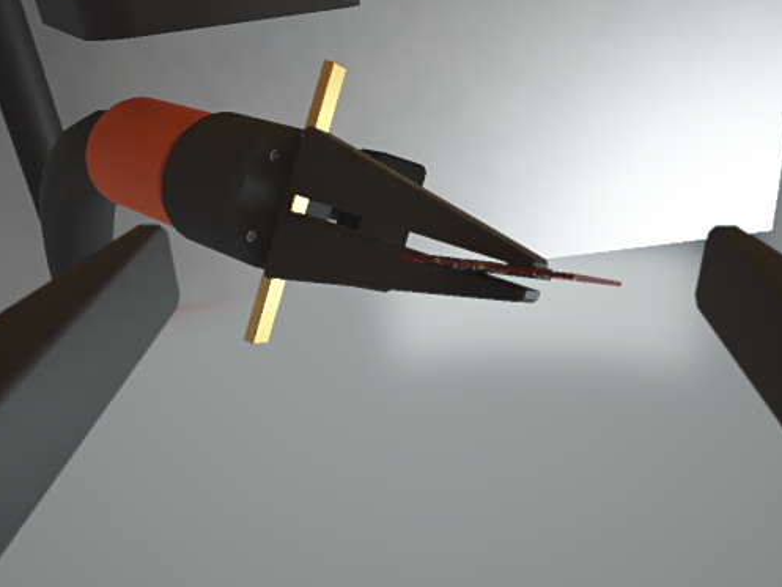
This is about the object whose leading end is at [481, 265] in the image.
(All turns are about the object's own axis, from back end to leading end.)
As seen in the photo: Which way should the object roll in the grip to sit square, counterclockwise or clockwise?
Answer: clockwise

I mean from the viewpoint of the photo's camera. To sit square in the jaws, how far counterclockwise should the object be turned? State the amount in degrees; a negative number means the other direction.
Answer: -10.5

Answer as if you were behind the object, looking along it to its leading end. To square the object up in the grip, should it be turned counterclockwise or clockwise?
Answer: counterclockwise
